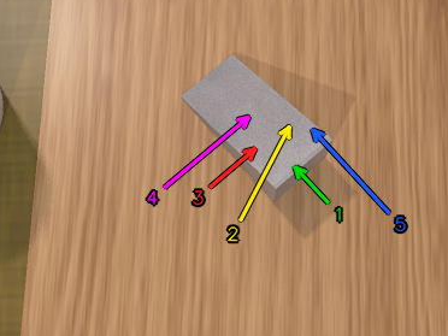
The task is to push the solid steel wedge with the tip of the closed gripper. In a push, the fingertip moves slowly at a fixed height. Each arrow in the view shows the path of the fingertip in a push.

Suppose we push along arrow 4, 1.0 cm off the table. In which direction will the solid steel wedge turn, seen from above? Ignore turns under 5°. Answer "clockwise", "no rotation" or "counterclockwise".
clockwise
